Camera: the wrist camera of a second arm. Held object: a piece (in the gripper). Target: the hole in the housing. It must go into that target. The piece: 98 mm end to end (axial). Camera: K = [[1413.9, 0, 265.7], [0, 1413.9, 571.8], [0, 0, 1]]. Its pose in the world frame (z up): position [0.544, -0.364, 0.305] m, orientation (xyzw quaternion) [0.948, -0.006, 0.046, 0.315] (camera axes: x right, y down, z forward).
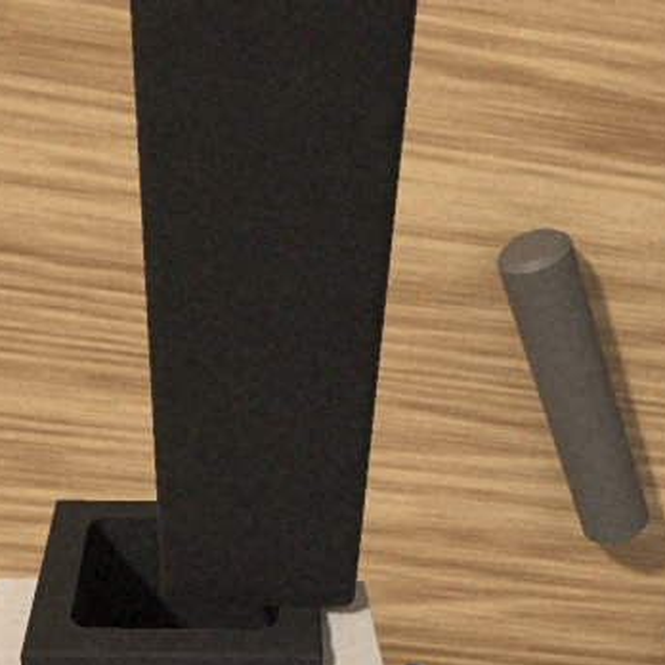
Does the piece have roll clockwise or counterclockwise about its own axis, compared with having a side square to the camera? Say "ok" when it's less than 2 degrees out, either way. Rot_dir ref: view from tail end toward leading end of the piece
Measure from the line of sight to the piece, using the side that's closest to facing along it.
ok
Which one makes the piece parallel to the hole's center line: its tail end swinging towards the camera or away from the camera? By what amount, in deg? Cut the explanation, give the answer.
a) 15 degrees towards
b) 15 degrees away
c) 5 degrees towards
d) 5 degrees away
b
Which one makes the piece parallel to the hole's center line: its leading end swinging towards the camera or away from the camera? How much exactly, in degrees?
Towards, 15 degrees
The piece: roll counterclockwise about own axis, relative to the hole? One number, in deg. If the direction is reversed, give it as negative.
0
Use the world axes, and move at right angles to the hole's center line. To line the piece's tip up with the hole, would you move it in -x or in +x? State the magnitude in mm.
-x, 8.3 mm
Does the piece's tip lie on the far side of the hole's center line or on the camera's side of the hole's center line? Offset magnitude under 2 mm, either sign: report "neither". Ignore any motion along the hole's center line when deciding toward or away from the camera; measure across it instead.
Far side
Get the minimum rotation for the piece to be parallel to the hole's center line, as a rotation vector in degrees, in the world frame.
[-15, 0, -1]
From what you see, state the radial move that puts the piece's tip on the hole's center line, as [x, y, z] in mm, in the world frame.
[-8.3, 0.1, 2.0]
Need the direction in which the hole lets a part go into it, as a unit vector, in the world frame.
[0.00, -1.00, 0.05]
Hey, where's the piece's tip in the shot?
(259, 534)
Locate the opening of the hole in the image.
(178, 570)
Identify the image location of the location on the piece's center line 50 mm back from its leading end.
(270, 80)
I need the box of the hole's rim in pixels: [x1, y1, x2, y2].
[68, 517, 279, 629]
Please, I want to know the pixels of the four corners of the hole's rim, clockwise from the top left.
(89, 517), (276, 519), (279, 629), (68, 627)
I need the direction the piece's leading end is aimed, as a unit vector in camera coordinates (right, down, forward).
[-0.02, 0.66, 0.75]
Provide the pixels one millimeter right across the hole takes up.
9.9
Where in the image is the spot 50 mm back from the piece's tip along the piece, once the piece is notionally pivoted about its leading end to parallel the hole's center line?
(265, 16)
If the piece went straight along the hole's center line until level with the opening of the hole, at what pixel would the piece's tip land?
(258, 556)
